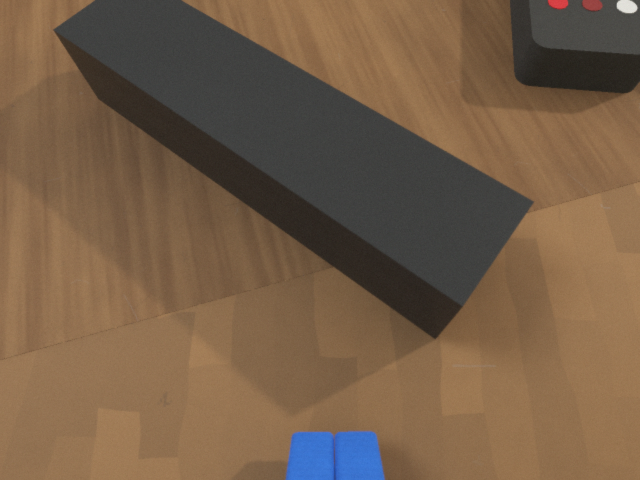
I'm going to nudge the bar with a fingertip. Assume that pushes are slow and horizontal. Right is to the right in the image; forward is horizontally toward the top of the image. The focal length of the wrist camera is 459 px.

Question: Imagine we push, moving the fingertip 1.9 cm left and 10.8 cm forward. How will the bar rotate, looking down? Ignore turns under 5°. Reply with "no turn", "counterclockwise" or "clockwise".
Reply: counterclockwise

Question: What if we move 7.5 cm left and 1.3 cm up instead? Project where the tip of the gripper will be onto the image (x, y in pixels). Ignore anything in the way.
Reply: (10, 456)
